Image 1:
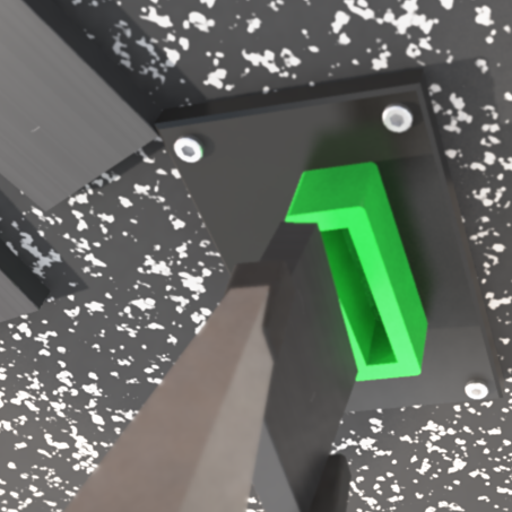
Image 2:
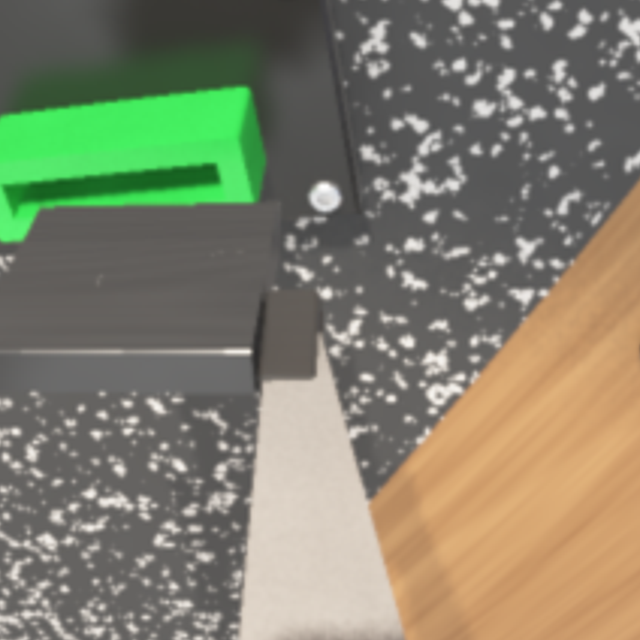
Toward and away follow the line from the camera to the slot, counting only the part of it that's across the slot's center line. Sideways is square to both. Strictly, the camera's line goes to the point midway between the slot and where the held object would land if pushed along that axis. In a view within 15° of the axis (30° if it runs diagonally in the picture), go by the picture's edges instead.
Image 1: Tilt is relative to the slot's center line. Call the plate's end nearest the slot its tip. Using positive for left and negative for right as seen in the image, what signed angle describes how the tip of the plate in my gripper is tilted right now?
-5.4°
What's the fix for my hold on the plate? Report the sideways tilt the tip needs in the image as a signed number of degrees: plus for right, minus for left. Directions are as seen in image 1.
-5.4°
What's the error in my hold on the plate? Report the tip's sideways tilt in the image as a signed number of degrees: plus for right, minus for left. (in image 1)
5.4°
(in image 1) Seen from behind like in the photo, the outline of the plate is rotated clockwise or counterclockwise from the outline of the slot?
clockwise
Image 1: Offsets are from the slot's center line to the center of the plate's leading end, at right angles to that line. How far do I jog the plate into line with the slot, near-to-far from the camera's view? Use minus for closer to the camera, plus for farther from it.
+9 mm
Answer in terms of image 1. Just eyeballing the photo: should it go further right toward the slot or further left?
It should go further right.
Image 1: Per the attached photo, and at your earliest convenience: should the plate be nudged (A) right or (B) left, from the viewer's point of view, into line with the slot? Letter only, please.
A
